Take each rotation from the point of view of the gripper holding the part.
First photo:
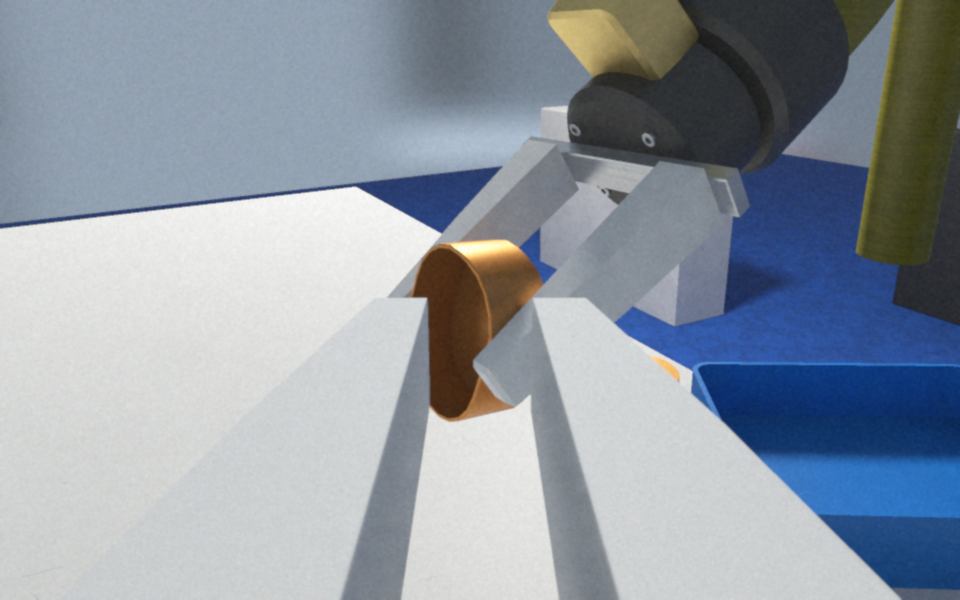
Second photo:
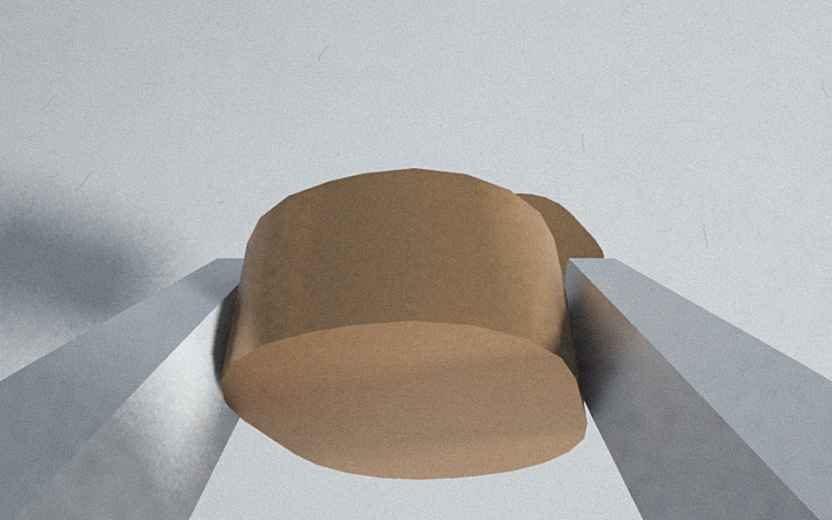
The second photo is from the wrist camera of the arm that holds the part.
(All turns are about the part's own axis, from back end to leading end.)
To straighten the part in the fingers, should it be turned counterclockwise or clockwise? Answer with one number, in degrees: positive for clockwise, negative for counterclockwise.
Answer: 18

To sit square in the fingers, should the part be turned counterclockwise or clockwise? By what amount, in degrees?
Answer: 18° clockwise
